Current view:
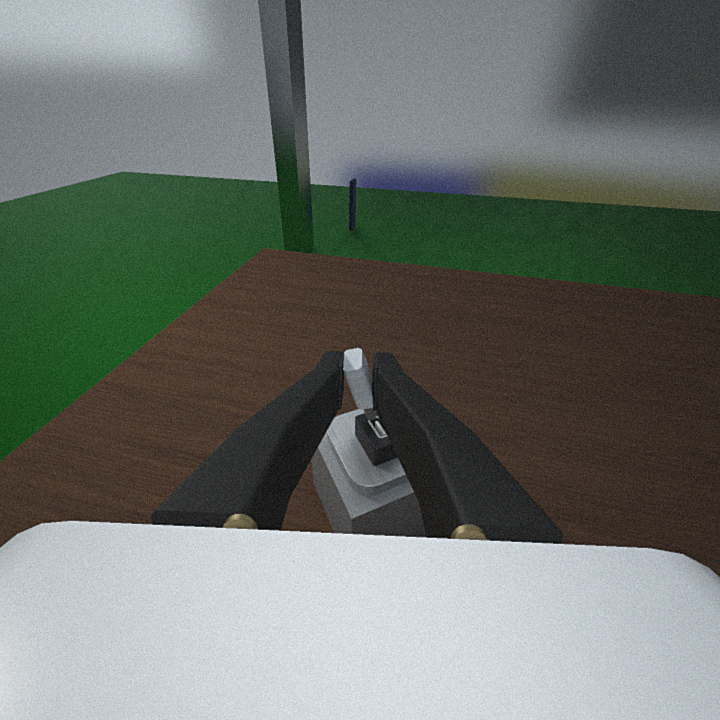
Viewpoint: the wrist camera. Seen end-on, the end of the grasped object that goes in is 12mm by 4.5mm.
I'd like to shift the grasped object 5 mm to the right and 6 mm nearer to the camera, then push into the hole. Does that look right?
Not yet. Tilt the grasped object's upper end 15° to the right and 8° further from the camera, pivoting on its tip. Roll it 27° anticlockwise, as seen from its upper end. Then make that move, and slide it straight in.
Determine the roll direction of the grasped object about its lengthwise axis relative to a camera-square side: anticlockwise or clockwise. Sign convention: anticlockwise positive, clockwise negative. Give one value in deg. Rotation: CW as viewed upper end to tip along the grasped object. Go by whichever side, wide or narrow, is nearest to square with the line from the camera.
-15
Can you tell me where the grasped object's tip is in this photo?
[371, 411]
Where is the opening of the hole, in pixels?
[379, 426]
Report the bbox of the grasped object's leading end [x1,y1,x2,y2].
[367, 401, 376, 420]
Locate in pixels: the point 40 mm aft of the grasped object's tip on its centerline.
[352, 359]
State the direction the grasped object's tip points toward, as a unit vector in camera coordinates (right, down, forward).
[0.27, 0.68, 0.68]
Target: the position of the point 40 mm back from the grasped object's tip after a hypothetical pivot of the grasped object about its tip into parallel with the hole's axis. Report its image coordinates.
[375, 351]
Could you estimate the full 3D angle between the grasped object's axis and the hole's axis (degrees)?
17°
